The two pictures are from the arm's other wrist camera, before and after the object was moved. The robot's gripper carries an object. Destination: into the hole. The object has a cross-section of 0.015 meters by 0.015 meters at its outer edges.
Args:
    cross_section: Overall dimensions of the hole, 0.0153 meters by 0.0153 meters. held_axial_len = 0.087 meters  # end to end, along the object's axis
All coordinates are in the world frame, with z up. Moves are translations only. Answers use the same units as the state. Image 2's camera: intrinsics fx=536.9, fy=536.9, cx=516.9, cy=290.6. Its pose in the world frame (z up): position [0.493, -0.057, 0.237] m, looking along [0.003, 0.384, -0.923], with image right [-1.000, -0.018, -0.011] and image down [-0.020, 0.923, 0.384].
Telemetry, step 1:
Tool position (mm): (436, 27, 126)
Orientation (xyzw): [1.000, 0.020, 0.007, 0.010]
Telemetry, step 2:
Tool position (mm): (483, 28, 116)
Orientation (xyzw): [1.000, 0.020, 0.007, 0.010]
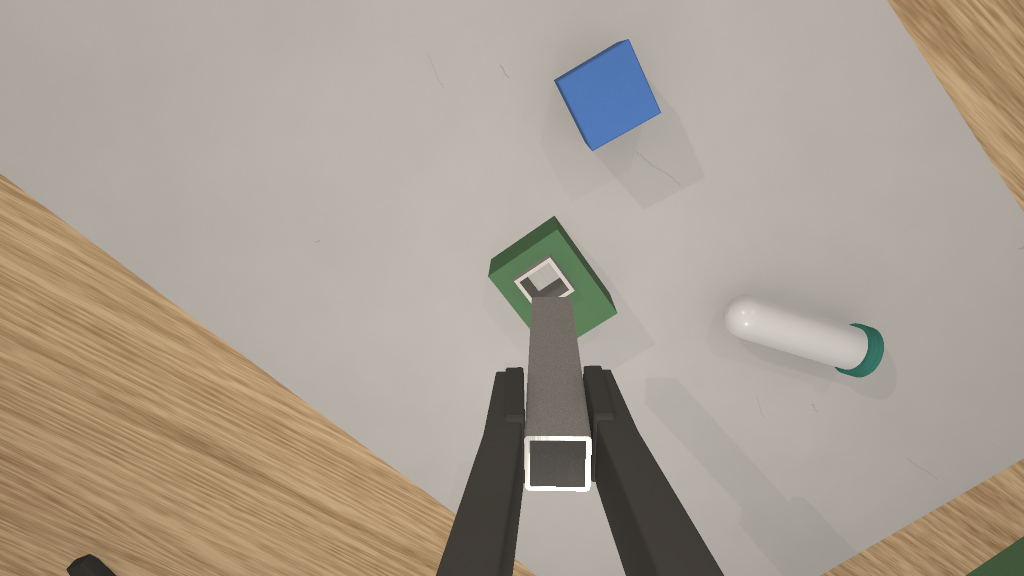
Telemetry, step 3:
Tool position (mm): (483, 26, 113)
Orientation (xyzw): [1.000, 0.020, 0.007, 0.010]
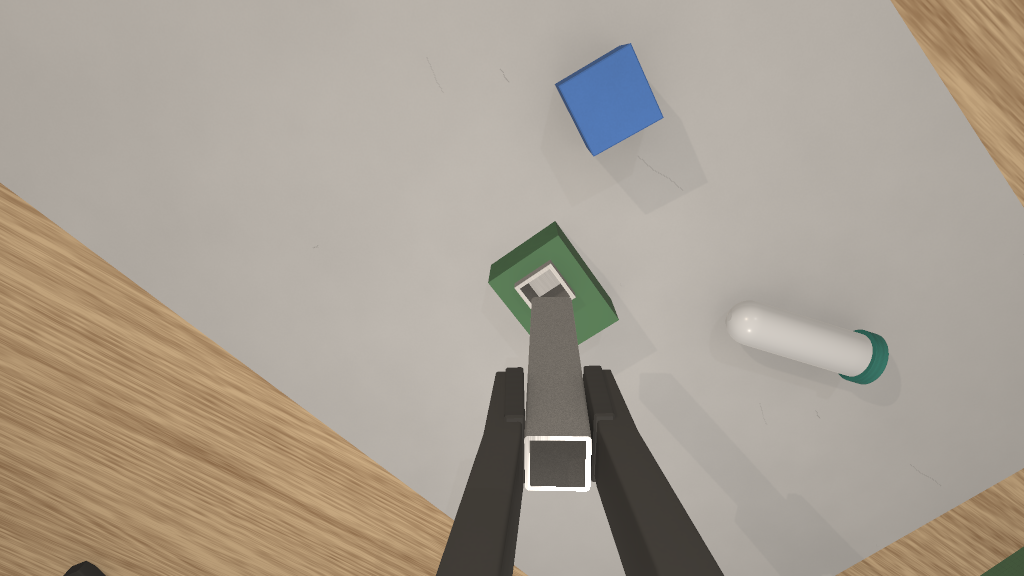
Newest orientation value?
[1.000, 0.020, 0.007, 0.010]
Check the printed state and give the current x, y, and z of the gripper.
(483, 26, 113)
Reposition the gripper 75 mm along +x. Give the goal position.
(558, 26, 113)
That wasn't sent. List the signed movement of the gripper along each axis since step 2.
(0, -2, -3)
